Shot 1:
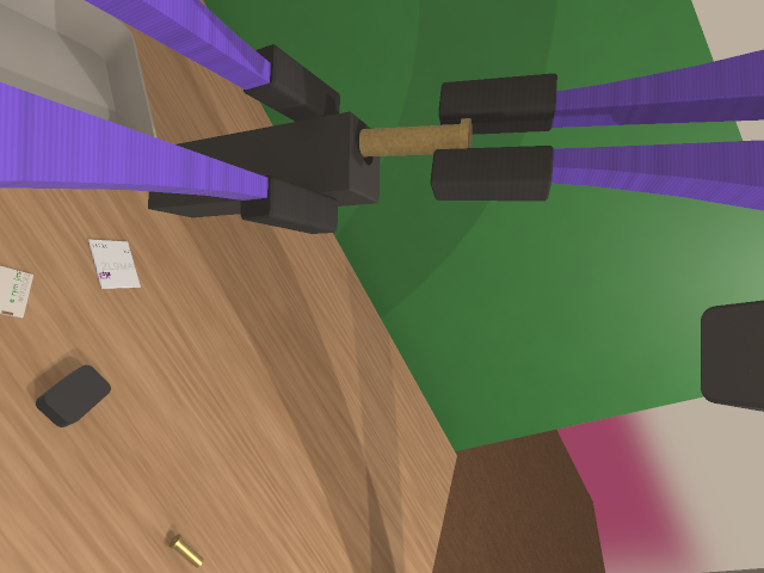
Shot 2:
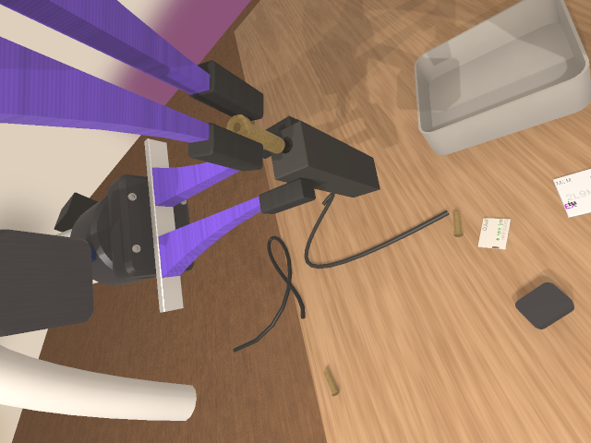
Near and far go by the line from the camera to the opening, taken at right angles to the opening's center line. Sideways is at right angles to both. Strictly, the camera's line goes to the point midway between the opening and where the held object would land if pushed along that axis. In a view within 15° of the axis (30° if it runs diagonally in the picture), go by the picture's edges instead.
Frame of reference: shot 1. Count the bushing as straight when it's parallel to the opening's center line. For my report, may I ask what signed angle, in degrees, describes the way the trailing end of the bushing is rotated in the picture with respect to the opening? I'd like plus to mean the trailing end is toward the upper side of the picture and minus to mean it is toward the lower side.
-5°
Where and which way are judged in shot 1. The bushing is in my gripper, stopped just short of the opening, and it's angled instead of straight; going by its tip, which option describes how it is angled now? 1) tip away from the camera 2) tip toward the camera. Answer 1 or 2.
2
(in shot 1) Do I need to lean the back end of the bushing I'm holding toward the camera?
Yes.
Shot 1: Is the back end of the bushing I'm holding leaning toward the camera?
No.
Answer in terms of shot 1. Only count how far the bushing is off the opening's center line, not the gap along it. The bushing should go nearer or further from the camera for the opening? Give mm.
Further, 3 mm.
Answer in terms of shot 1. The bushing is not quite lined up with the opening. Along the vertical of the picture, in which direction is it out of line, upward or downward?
Upward
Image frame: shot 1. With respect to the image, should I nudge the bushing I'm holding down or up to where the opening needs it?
down
